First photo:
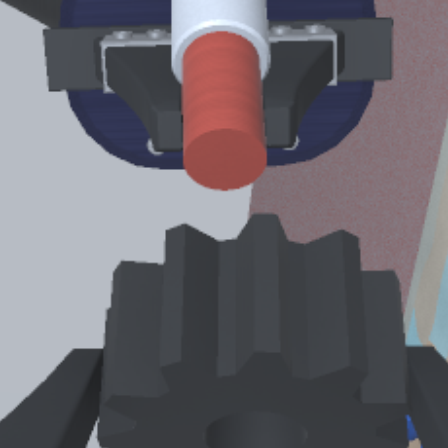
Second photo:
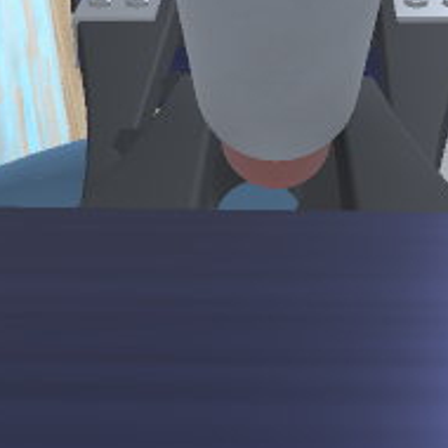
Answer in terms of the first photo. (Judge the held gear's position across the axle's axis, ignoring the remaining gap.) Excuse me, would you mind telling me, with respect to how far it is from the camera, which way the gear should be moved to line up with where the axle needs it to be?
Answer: Nearer the camera
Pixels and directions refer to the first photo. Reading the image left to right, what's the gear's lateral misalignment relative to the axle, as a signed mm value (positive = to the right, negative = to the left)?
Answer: +3 mm
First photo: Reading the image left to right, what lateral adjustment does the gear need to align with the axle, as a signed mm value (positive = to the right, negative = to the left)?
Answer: -3 mm
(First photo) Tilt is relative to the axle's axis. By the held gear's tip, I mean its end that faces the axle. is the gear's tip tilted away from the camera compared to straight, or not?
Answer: no
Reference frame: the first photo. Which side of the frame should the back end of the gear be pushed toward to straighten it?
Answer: Right
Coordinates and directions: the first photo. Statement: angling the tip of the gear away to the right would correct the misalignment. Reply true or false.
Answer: false
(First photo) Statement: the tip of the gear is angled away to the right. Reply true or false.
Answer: true
